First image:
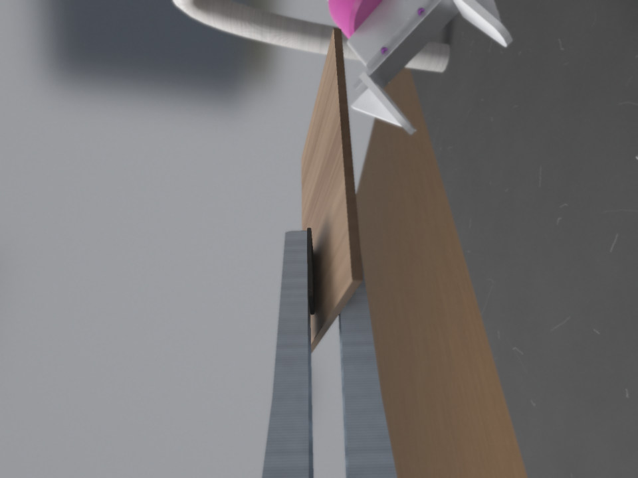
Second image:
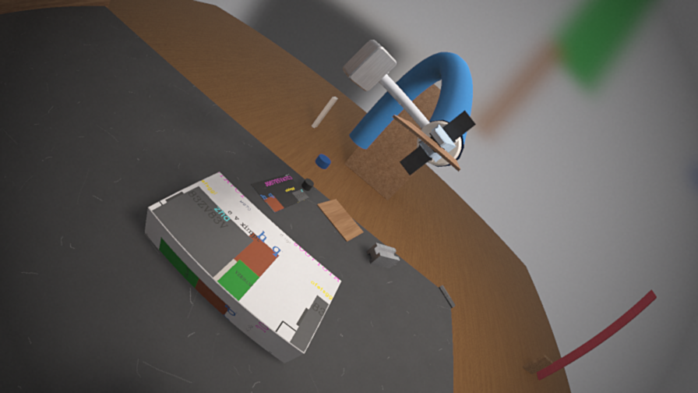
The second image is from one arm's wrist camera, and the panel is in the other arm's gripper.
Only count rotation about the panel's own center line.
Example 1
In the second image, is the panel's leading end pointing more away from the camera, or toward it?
Toward

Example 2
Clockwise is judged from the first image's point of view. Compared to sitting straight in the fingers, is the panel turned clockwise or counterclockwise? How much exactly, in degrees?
Clockwise, 13°

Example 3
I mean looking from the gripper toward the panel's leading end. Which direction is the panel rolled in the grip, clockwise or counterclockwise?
Clockwise
